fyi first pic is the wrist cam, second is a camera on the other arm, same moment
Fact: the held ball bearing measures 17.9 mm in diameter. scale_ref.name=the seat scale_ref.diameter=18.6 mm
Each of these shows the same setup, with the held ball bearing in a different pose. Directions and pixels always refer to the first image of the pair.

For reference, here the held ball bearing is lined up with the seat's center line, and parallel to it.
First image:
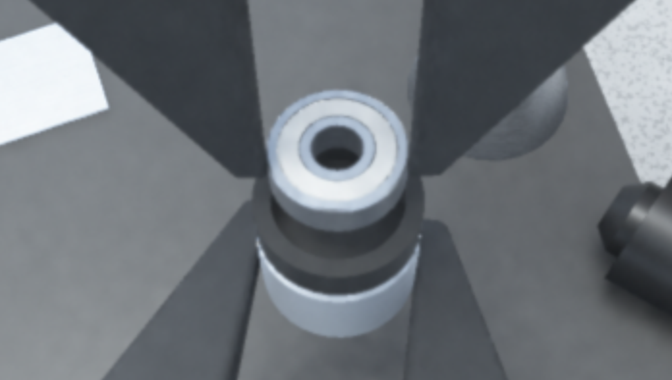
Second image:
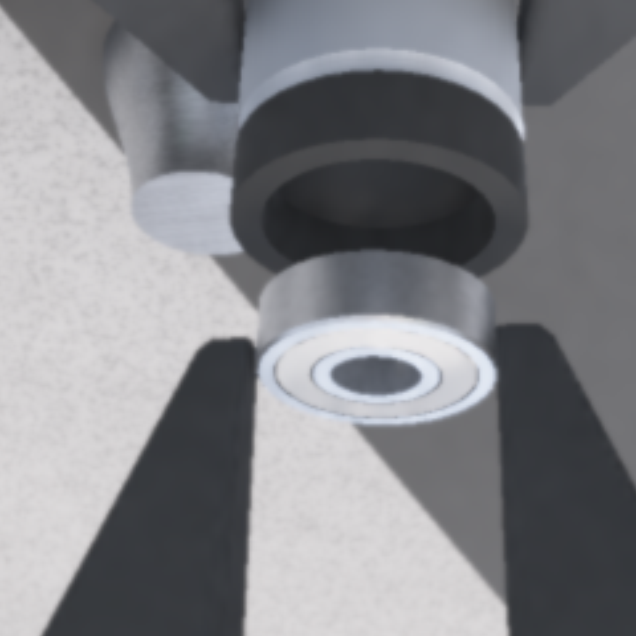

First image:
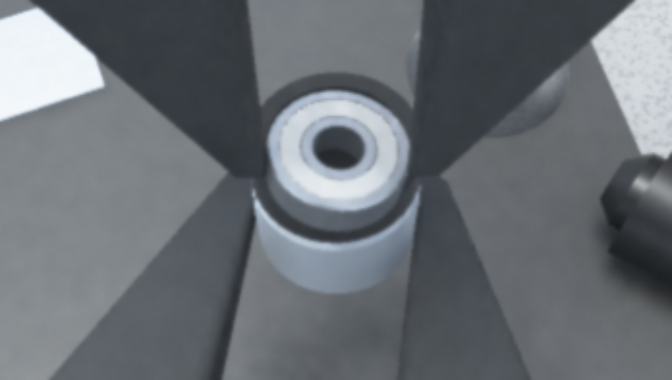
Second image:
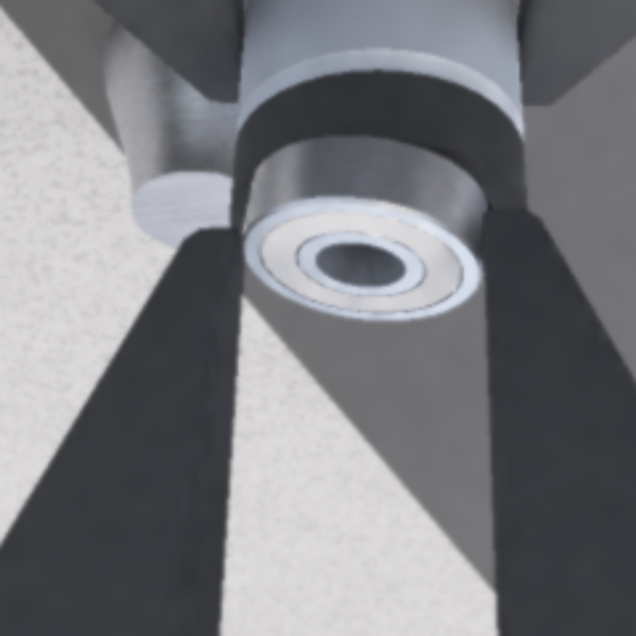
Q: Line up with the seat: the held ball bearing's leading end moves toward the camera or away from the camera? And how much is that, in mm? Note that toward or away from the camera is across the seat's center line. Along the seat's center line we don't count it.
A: Away, 5 mm
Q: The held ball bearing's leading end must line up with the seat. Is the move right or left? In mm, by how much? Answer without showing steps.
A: 0 mm
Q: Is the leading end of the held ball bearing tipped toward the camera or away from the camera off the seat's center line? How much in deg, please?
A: 0°
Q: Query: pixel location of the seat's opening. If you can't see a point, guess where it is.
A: (334, 142)
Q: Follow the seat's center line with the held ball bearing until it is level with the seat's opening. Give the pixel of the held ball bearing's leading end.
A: (334, 174)
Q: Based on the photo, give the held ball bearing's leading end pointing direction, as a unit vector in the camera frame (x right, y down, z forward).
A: [-0.04, 0.51, 0.86]

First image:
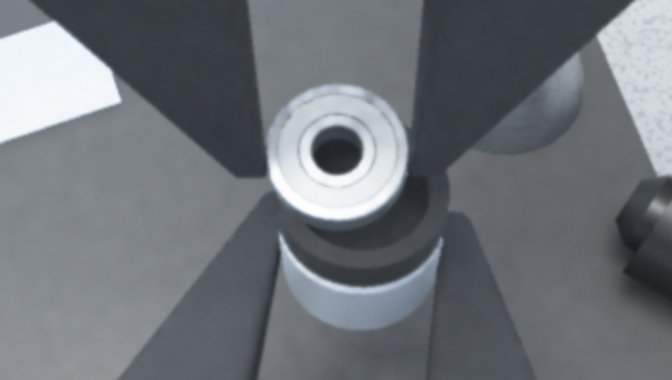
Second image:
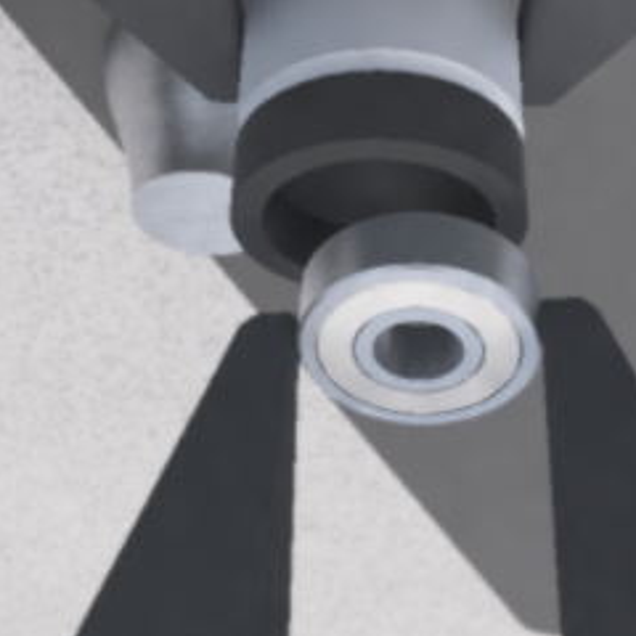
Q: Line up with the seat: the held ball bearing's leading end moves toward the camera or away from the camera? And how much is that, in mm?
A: 0 mm
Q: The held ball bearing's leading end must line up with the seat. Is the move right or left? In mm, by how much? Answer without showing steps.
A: Right, 3 mm
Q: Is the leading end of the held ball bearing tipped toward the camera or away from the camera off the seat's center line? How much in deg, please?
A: Away, 13°
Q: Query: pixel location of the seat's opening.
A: (361, 188)
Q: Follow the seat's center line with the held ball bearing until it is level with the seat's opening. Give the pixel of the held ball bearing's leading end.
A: (337, 187)
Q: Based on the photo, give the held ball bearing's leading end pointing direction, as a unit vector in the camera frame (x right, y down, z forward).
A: [0.08, 0.27, 0.96]
